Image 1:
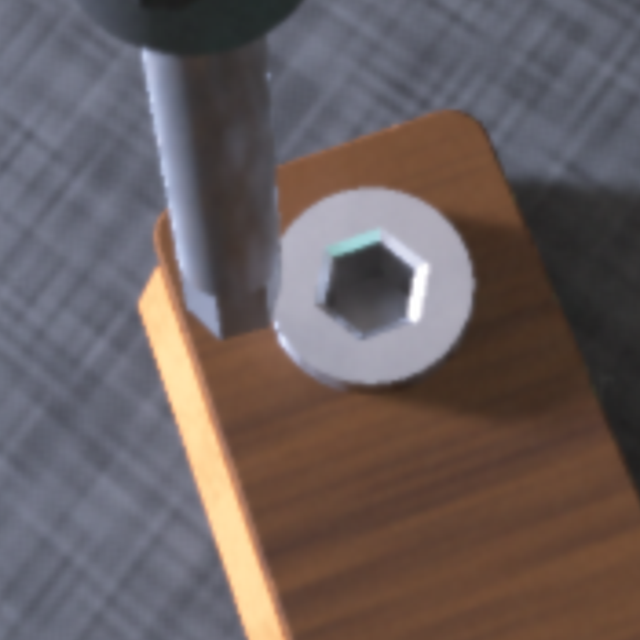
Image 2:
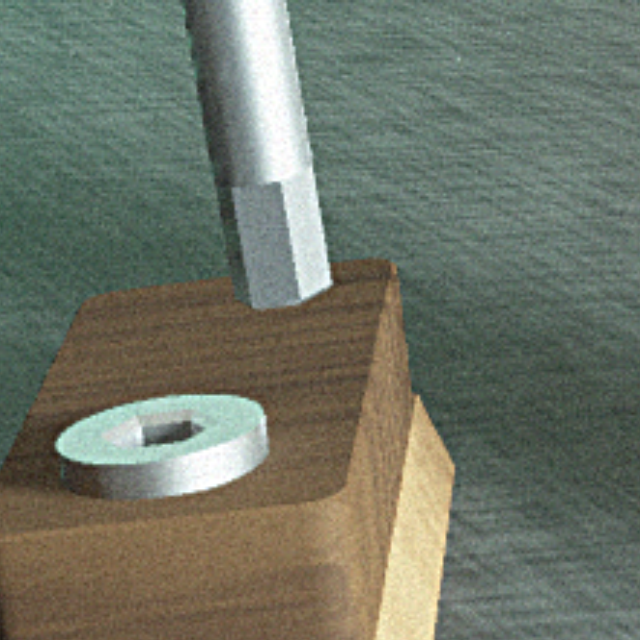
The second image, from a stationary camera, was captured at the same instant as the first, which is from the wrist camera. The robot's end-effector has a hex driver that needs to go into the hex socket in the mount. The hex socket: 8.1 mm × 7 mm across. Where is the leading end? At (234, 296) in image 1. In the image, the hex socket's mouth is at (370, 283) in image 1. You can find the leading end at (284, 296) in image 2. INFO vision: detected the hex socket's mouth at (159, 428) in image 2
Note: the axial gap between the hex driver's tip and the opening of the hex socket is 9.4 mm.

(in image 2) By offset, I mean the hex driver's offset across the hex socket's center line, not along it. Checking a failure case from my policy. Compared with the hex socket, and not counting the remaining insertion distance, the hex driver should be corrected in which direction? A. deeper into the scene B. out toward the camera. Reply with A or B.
A
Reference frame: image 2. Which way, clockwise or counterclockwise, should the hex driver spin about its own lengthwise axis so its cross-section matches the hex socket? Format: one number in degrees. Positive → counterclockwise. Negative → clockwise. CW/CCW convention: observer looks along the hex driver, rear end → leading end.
+4
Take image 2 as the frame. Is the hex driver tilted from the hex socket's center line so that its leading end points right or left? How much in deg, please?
2° right
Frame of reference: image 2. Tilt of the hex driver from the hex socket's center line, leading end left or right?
Right
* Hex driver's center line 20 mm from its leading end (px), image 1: (222, 197)
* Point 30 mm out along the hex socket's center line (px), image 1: (359, 140)
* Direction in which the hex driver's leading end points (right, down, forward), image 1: [0.01, 0.48, 0.88]
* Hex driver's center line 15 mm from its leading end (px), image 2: (251, 108)
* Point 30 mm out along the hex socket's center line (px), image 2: (104, 57)
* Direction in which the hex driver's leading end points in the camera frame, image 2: [0.24, 0.89, 0.38]
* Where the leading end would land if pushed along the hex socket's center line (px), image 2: (298, 410)
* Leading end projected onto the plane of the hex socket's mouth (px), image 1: (243, 334)
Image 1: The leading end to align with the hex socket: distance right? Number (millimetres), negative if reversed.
+10.7
